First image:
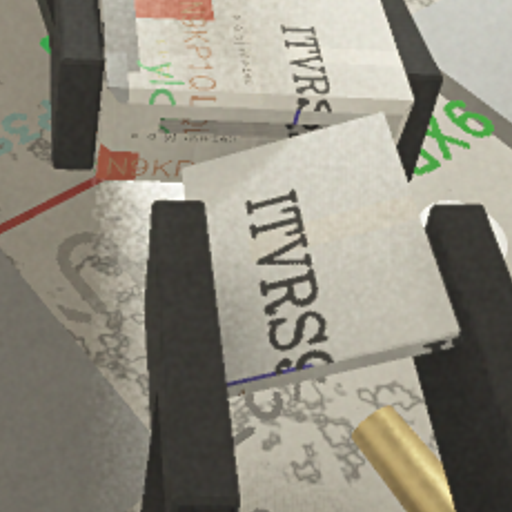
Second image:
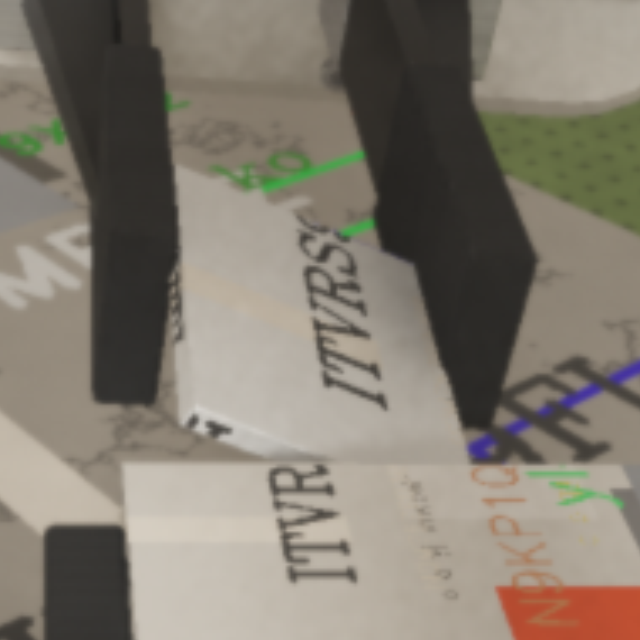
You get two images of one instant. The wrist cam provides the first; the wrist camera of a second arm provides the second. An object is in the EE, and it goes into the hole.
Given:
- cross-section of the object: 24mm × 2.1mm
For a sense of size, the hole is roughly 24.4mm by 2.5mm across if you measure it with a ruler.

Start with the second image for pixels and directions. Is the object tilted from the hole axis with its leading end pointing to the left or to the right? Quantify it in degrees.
3° left
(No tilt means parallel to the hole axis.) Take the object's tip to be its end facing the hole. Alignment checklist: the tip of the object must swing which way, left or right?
right
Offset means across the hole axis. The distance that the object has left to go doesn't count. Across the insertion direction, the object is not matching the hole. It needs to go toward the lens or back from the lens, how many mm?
Back from the lens, 1.2 mm.
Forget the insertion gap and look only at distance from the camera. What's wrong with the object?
Too close to the camera.
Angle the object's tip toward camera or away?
toward
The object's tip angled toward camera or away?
away
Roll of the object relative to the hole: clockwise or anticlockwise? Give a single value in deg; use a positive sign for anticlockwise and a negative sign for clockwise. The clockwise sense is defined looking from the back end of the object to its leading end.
26
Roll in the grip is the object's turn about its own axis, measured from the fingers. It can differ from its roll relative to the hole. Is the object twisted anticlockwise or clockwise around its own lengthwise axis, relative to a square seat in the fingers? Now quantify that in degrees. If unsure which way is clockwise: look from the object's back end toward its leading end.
22° anticlockwise
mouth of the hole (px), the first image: [261, 129]
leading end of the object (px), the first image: [282, 145]
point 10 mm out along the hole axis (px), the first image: [273, 194]
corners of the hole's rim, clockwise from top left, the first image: [160, 118], [364, 127], [359, 141], [157, 132]
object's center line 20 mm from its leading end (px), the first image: [311, 273]
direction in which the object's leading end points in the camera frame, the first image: [0.02, -0.59, 0.81]
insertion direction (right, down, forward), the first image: [0.00, -0.67, 0.74]
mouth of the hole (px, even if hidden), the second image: [369, 508]
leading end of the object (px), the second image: [335, 474]
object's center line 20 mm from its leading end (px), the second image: [305, 306]
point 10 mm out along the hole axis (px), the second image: [345, 427]
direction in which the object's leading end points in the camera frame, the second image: [-0.05, 0.59, -0.81]
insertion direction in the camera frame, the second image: [-0.03, 0.50, -0.87]
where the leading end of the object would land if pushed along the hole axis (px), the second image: [342, 500]
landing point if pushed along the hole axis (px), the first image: [278, 126]
